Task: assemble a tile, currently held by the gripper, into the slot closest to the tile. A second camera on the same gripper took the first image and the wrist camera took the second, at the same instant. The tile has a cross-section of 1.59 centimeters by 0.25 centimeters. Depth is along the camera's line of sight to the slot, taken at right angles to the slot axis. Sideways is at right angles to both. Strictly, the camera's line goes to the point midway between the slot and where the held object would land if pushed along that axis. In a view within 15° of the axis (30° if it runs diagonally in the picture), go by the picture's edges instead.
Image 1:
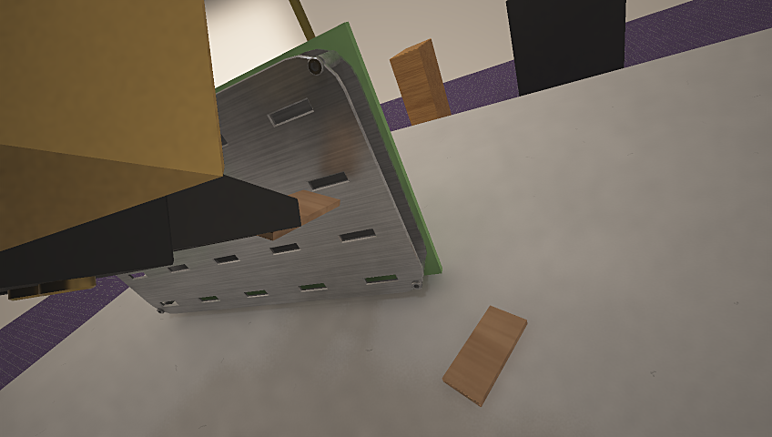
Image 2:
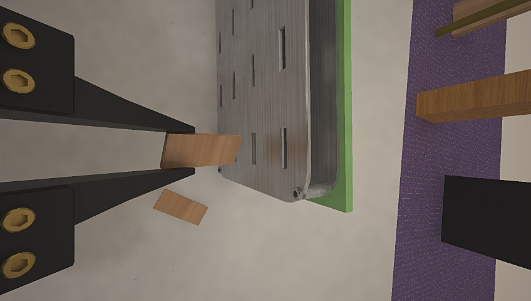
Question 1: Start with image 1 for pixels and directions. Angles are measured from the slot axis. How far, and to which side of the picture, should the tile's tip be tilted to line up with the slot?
17° to the left
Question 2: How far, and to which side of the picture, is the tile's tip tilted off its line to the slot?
17° to the right
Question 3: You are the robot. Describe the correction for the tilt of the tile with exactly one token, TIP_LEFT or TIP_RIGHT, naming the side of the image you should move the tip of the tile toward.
TIP_LEFT
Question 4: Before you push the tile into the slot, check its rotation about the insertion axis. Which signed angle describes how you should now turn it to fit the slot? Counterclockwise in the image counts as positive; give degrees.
+26°
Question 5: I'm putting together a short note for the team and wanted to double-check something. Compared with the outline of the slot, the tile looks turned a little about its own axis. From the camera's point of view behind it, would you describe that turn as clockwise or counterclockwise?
Clockwise
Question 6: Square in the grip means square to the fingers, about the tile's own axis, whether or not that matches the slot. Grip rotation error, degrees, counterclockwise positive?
-26°
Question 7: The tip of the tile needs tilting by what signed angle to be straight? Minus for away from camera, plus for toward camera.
+11°
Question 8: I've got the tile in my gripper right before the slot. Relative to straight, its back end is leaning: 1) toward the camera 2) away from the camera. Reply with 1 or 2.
1
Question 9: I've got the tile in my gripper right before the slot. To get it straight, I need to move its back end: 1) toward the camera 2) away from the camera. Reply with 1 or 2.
2
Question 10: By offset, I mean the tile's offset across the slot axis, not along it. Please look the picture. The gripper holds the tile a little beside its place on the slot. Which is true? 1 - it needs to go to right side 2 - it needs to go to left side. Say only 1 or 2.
2
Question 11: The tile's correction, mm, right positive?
-2 mm
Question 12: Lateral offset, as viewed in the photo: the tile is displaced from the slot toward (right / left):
Right
